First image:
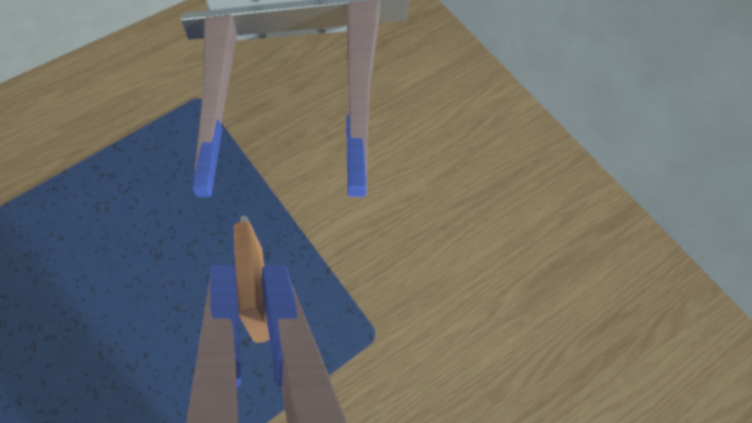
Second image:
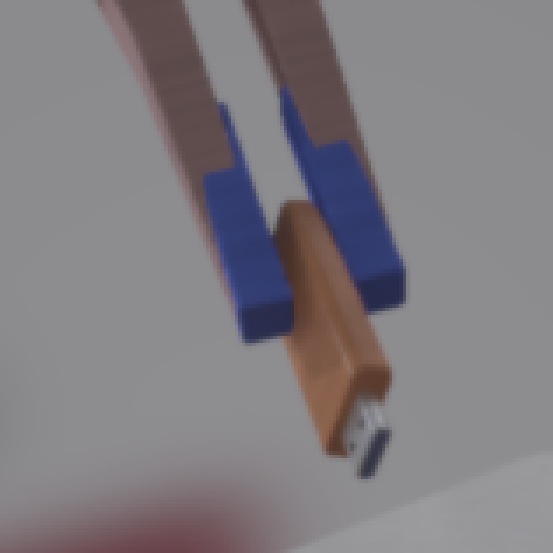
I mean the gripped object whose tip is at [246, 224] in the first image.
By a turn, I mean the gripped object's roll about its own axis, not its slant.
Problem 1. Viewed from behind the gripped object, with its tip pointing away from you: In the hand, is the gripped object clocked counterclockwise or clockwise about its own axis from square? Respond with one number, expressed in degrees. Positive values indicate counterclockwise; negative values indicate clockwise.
23
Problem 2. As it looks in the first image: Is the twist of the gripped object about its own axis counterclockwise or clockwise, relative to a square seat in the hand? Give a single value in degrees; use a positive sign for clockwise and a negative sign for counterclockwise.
-23
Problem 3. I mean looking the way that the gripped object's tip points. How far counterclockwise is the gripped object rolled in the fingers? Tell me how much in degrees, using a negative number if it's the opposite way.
23
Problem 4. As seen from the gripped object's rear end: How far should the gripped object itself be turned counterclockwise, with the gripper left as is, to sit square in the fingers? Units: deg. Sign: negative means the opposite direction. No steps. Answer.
-23
